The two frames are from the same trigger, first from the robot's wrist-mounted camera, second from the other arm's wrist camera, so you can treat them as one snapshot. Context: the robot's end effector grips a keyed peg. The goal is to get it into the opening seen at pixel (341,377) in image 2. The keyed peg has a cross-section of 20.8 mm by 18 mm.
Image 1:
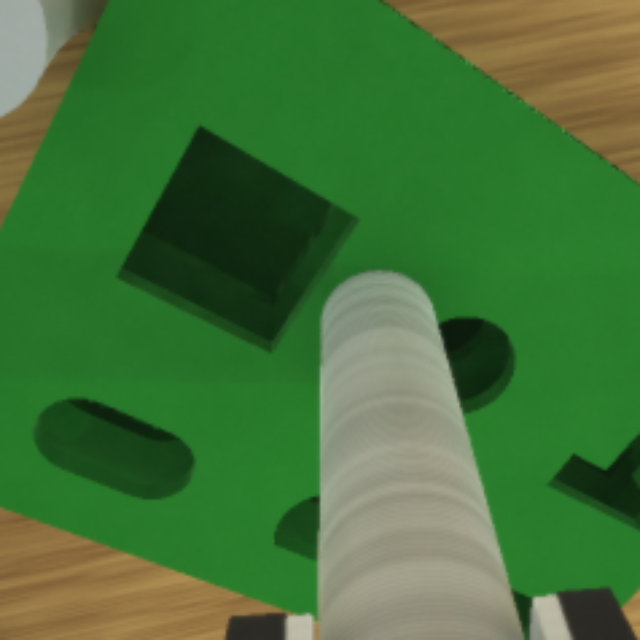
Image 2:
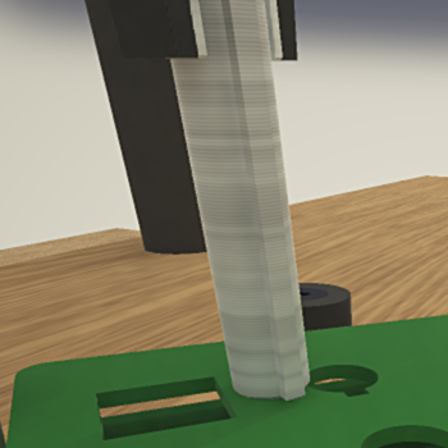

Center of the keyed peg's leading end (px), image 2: (272, 385)
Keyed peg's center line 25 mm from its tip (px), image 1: (389, 405)
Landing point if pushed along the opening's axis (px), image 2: (272, 387)

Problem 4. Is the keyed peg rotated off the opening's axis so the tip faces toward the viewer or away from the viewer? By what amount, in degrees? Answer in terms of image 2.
2° away

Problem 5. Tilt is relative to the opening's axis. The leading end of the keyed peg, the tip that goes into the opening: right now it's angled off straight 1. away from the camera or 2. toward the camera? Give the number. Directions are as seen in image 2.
1

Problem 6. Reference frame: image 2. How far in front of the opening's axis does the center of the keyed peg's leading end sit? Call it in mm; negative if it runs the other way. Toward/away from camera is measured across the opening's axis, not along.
4.2

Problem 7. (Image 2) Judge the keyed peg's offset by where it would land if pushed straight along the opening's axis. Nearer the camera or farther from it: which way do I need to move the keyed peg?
Farther from it.
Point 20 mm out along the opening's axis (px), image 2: (337, 298)
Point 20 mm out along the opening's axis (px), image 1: (488, 436)
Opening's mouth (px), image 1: (460, 367)
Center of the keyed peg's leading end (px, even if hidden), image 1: (377, 320)
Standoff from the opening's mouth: 0.6 mm
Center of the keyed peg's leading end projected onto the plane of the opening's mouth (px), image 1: (377, 319)
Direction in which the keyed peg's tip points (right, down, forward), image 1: [-0.08, -0.46, 0.88]
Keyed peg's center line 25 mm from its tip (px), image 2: (256, 281)

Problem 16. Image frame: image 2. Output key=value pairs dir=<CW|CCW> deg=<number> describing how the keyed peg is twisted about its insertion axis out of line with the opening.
dir=CCW deg=12

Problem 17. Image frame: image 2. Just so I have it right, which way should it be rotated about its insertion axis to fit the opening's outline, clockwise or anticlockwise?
Clockwise

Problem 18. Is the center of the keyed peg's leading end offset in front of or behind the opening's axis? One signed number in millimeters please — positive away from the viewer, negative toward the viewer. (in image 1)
-13.6

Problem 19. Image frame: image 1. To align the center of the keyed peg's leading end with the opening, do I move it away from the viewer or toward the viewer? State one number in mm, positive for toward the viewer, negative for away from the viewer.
-13.6

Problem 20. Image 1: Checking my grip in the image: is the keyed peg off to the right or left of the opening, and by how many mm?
Left, 10.4 mm
